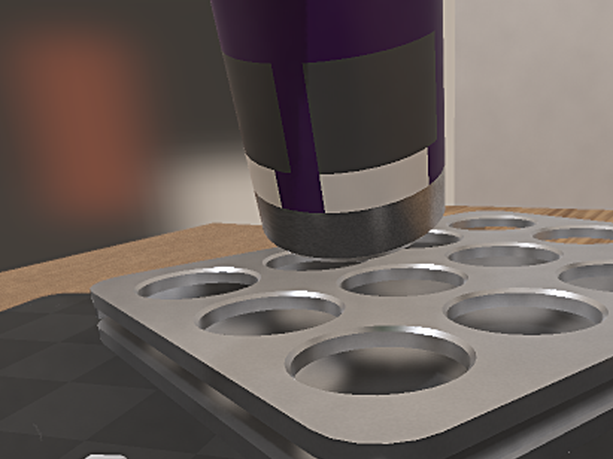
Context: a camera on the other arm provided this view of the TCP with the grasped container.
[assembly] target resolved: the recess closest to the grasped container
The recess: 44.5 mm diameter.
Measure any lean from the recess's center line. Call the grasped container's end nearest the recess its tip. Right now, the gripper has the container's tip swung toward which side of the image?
Right

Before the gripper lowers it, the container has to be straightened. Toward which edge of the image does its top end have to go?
Right

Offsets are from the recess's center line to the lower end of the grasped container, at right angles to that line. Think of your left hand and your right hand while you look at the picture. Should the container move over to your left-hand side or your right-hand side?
It should move over to the right-hand side.

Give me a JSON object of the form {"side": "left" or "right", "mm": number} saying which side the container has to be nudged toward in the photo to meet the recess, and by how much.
{"side": "right", "mm": 4.4}

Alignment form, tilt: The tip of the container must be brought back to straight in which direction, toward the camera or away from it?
The tip must be brought back 19° toward the camera.

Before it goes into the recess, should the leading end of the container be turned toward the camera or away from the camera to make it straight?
toward

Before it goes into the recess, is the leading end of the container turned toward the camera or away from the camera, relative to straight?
away

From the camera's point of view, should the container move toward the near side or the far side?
Toward the far side.

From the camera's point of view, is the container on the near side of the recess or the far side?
The near side.
